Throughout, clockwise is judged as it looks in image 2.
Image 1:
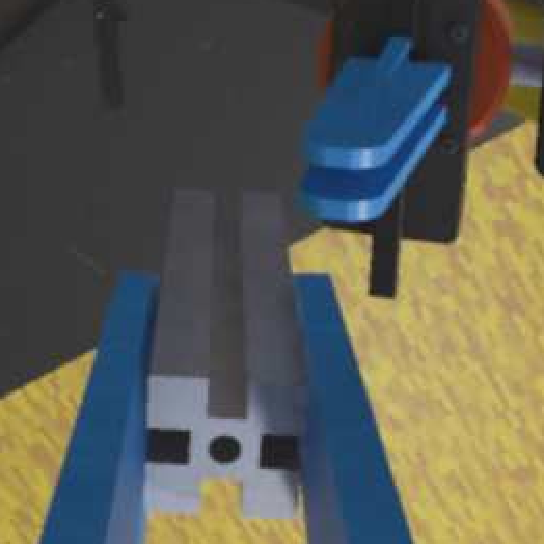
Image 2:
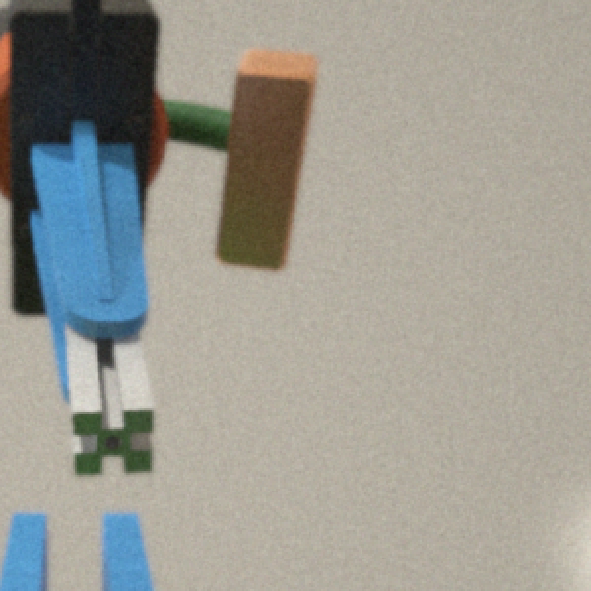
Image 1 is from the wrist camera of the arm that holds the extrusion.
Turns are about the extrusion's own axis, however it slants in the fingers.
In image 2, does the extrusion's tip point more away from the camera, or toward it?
Toward
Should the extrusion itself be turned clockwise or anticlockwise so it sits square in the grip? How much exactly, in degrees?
4 degrees clockwise
